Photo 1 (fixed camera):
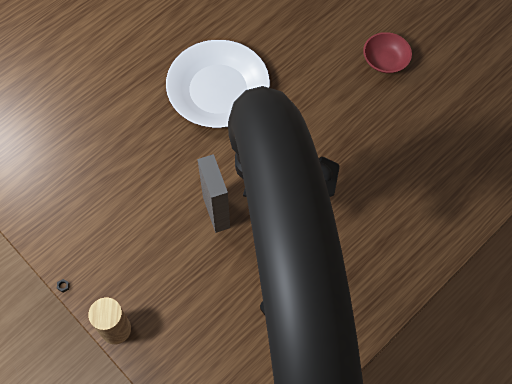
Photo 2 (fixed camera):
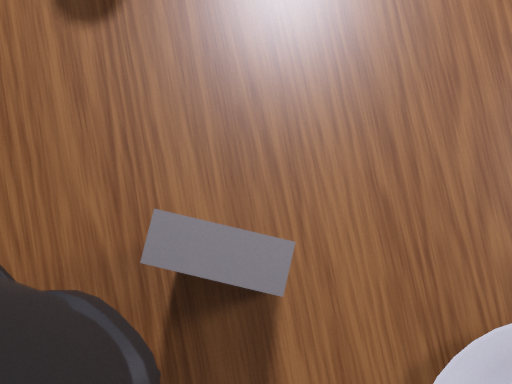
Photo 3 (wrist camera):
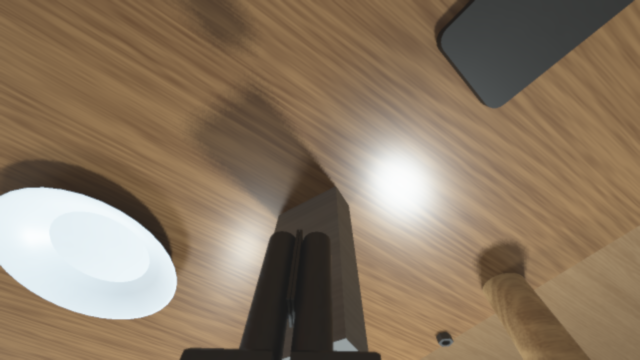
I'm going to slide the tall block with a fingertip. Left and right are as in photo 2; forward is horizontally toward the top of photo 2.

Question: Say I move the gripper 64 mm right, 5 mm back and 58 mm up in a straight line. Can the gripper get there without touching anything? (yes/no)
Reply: yes
